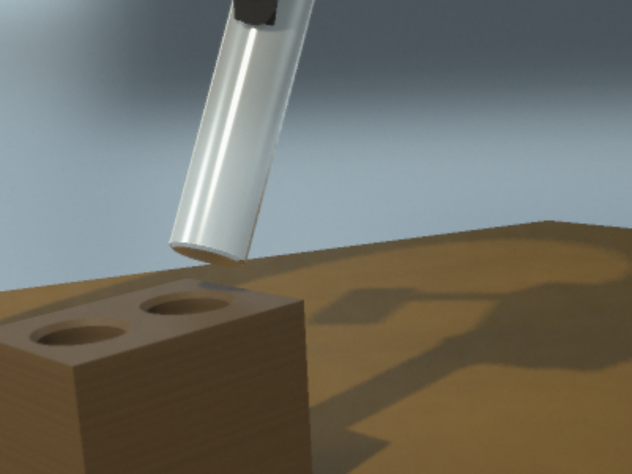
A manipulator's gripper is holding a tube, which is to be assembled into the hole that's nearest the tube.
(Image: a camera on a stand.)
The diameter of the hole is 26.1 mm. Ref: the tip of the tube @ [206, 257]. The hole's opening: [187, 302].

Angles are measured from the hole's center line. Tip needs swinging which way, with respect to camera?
Away from the camera.
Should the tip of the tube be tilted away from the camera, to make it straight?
Yes
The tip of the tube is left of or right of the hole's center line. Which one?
Right
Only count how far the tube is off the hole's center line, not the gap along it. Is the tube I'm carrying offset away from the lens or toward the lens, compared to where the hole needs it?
It's offset away from the lens.
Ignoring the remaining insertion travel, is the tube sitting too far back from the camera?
Yes.
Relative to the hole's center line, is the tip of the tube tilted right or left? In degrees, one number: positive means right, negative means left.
-19.1
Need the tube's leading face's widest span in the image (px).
71 px
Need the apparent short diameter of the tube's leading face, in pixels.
12 px
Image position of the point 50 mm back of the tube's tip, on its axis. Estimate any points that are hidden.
[247, 101]
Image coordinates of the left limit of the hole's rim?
[145, 306]
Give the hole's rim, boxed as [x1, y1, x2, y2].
[145, 292, 229, 313]
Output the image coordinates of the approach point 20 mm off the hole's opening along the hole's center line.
[182, 238]
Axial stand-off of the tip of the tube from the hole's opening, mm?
12 mm
